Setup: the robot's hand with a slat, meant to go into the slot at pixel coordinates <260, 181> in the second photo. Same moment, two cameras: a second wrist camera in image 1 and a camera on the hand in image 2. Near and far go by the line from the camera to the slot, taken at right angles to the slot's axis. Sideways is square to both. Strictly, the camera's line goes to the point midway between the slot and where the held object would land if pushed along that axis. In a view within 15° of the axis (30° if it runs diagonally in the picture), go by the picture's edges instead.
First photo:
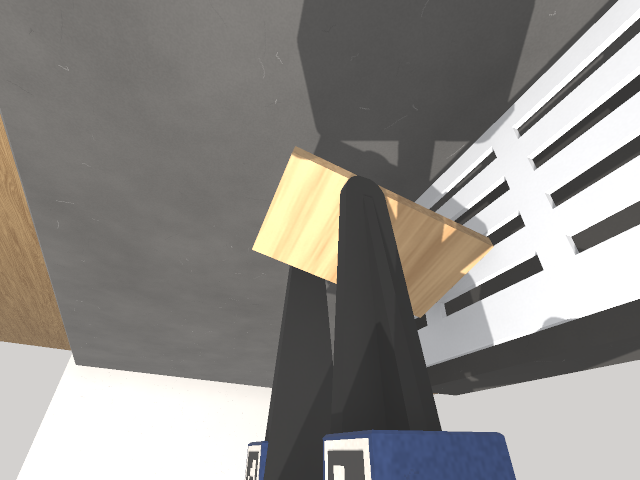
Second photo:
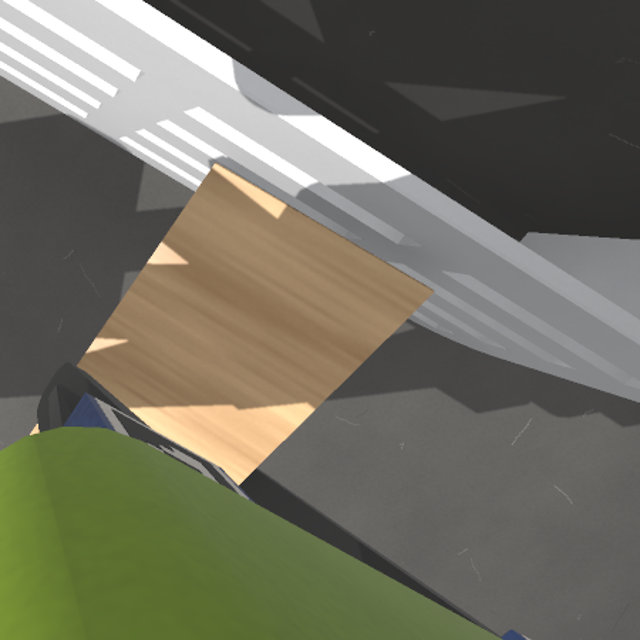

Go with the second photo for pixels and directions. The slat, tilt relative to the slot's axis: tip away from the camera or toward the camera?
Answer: toward
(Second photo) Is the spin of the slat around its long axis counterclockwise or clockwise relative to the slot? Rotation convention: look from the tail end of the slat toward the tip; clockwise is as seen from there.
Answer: counterclockwise
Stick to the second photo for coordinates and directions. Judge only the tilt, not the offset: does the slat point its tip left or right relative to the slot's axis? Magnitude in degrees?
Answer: right, 4°
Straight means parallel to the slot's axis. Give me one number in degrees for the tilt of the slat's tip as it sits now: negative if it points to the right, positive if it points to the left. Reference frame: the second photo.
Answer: -4°
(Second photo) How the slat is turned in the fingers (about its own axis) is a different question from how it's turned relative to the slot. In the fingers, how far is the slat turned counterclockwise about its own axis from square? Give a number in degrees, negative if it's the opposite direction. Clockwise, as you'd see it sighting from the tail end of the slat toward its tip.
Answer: 16
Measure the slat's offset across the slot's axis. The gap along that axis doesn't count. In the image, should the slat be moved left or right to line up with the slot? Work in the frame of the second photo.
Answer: Left
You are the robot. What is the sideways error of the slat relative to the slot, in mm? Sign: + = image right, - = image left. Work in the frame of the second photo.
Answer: +12.8 mm
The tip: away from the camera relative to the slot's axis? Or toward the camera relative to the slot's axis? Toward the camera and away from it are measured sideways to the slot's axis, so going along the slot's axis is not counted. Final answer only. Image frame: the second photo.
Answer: toward
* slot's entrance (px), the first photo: [471, 250]
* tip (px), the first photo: [452, 281]
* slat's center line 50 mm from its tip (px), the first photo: [334, 229]
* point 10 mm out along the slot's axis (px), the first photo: [450, 244]
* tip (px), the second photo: [320, 223]
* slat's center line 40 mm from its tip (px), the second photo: [176, 397]
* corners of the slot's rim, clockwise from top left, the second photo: [156, 123], [166, 118], [364, 240], [343, 237]
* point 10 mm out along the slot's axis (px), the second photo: [226, 232]
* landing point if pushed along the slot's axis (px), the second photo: [330, 210]
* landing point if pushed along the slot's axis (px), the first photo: [457, 282]
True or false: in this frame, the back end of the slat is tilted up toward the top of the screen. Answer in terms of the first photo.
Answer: True
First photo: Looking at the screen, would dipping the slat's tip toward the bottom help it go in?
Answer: No
